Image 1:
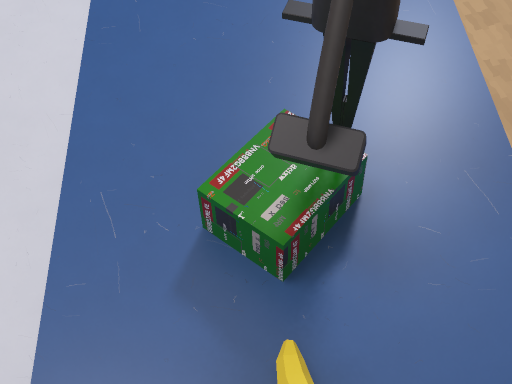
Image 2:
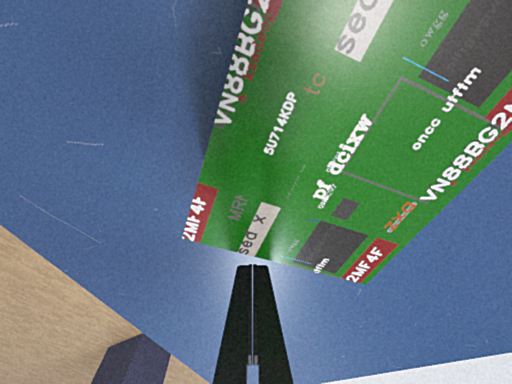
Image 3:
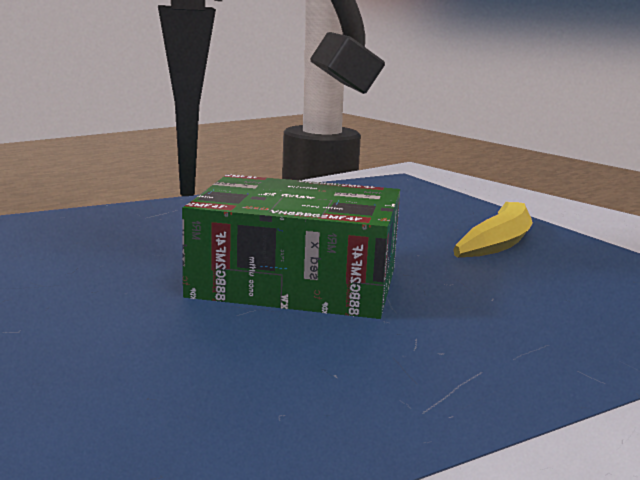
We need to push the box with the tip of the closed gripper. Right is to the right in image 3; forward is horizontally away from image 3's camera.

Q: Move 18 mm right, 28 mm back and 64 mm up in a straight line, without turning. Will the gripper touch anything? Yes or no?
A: No
